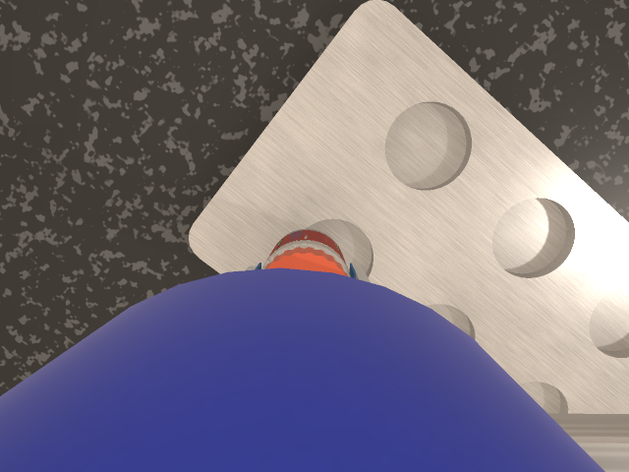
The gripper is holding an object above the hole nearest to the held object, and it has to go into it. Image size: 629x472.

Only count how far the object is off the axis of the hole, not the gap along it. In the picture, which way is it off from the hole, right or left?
left
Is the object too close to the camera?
No.
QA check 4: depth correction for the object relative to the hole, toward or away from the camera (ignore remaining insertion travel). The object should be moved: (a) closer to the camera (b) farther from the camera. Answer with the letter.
a
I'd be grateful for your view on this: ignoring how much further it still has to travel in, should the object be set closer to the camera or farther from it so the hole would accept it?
closer
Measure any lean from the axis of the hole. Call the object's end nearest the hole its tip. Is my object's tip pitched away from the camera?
Yes.
